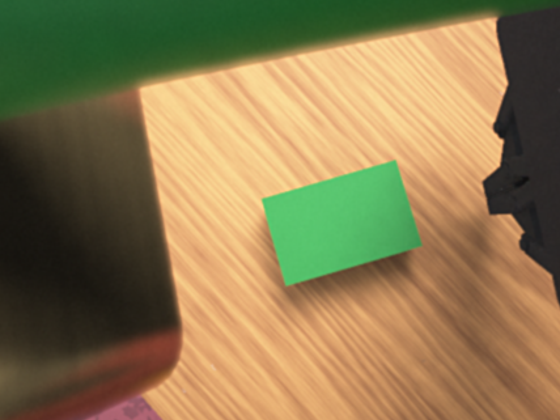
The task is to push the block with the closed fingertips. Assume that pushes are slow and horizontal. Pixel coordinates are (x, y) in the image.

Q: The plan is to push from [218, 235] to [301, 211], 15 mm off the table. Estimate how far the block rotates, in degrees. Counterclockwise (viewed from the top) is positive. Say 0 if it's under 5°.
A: -7
